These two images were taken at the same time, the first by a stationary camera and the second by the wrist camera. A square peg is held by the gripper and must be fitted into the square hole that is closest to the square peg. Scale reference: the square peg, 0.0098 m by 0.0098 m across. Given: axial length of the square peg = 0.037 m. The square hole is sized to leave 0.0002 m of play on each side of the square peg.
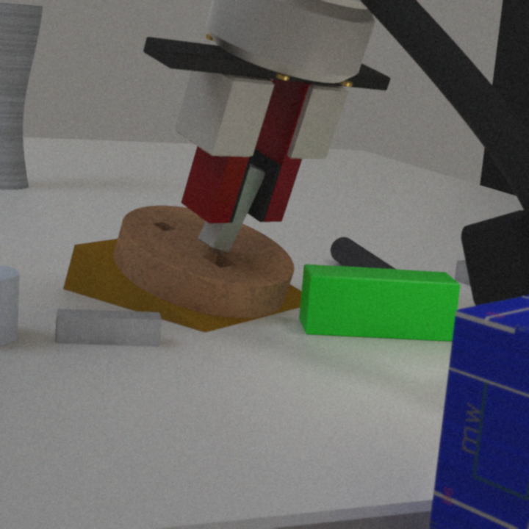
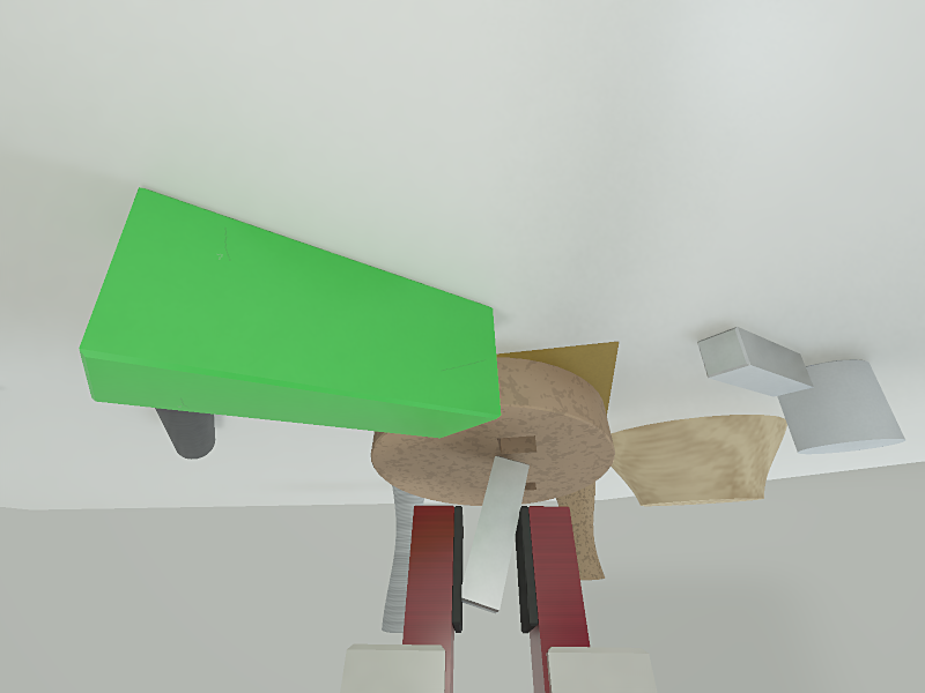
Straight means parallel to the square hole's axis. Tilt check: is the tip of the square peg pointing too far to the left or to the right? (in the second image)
right
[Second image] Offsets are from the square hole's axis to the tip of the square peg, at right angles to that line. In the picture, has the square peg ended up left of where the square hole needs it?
Yes
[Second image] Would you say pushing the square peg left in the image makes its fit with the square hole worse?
Yes
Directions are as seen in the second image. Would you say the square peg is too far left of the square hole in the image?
Yes
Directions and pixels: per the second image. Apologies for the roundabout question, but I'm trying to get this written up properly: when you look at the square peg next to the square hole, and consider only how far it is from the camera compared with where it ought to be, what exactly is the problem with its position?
It's too far from the camera
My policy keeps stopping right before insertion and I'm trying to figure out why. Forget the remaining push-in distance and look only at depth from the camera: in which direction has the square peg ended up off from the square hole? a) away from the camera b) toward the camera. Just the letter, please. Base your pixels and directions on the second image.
a
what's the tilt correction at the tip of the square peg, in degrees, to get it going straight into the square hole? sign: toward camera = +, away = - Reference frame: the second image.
-2.5°
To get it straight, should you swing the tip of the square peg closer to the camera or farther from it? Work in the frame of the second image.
farther
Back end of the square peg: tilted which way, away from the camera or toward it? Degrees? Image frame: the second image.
Away from the camera, 2.5°
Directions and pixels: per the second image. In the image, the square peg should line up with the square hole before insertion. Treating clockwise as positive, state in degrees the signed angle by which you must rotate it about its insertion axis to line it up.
-9.7°
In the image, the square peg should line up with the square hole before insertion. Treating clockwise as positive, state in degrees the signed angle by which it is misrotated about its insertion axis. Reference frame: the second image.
+9.7°
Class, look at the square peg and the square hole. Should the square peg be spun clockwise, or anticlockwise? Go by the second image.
anticlockwise
